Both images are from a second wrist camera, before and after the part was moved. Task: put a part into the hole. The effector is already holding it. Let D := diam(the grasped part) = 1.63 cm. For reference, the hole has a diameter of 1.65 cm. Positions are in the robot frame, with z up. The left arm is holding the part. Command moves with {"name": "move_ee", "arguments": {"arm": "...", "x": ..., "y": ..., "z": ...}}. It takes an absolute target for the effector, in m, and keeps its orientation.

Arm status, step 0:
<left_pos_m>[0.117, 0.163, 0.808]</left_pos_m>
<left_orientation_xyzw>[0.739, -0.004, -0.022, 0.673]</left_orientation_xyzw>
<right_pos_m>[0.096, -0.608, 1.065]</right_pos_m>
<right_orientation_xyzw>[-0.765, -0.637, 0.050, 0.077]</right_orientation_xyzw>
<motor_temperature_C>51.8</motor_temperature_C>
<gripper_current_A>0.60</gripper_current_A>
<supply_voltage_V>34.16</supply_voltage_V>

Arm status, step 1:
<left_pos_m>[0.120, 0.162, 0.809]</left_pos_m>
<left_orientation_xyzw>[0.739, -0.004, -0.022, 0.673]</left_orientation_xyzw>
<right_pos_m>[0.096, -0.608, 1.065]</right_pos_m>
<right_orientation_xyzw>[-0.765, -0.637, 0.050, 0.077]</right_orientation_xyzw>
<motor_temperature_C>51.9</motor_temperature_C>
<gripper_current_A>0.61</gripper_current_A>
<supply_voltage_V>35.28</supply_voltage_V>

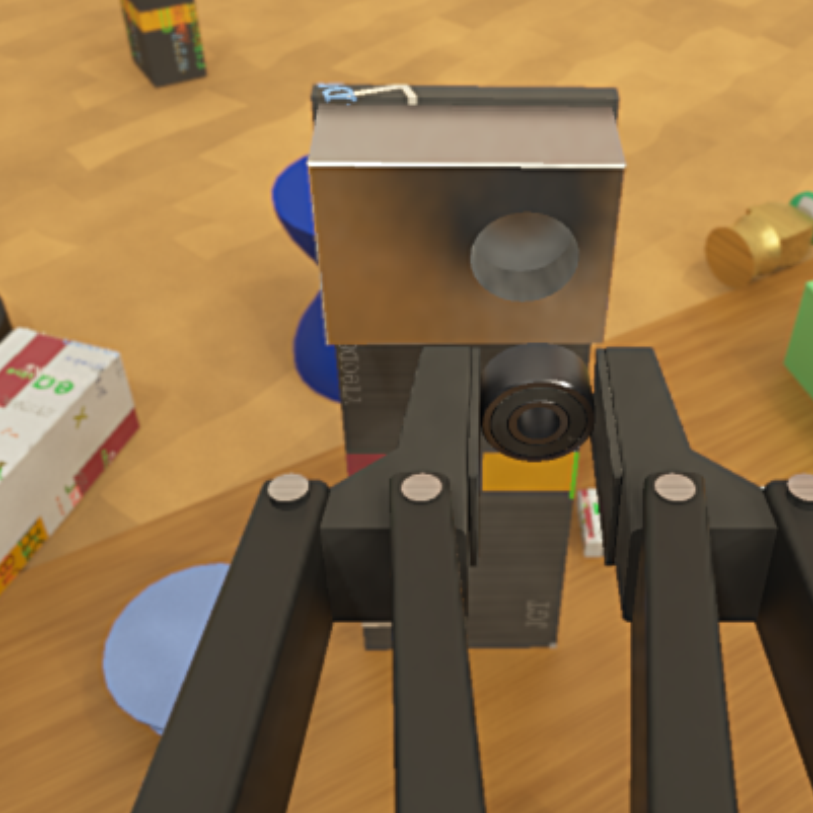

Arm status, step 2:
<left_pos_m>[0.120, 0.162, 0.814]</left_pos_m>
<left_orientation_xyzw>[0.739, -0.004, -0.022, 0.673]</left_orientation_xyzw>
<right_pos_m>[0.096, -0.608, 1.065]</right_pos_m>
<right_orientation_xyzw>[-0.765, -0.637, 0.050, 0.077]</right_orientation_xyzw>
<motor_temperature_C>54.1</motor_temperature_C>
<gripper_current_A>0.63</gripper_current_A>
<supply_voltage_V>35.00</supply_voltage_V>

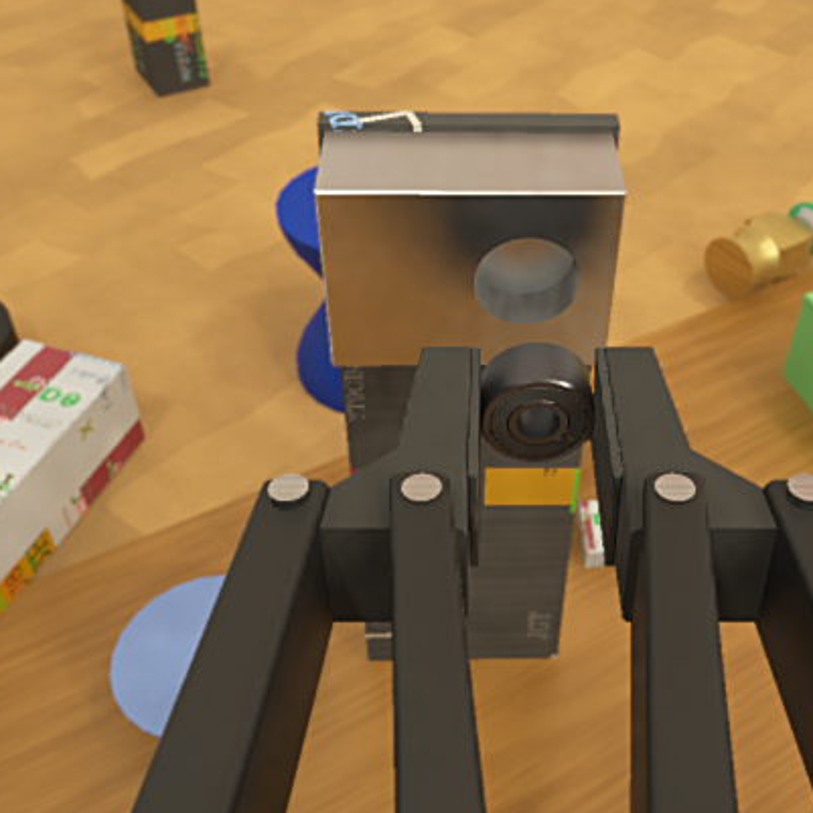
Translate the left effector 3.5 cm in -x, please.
{"name": "move_ee", "arguments": {"arm": "left", "x": 0.085, "y": 0.162, "z": 0.814}}
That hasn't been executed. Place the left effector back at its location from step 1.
{"name": "move_ee", "arguments": {"arm": "left", "x": 0.120, "y": 0.162, "z": 0.809}}
